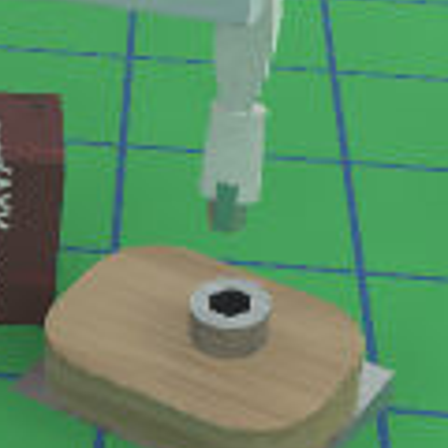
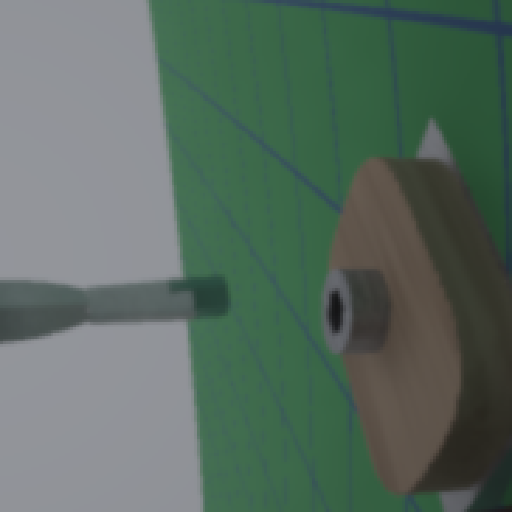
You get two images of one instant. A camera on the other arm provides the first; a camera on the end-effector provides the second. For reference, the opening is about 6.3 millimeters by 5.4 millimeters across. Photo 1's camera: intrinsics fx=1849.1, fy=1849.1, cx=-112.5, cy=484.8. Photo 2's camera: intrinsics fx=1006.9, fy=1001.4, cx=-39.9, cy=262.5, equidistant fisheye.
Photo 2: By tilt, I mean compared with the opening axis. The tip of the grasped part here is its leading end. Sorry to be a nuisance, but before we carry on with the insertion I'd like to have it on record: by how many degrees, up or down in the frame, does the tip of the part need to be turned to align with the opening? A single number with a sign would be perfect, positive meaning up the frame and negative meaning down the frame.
-3°

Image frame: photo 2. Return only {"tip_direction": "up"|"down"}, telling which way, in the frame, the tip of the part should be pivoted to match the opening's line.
{"tip_direction": "down"}

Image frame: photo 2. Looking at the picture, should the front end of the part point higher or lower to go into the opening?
lower

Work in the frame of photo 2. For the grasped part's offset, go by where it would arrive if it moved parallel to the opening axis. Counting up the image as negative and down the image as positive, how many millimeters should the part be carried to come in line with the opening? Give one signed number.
+2.3 mm

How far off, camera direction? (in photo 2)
2.0 mm too close to the camera.

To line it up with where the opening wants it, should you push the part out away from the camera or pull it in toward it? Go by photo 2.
Push out

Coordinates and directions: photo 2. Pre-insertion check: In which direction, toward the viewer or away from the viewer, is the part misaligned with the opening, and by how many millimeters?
Toward the viewer, 2.0 mm

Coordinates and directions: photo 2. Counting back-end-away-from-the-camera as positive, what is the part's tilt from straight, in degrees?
5 degrees

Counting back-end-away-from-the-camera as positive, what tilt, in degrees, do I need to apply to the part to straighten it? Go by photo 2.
-5 degrees
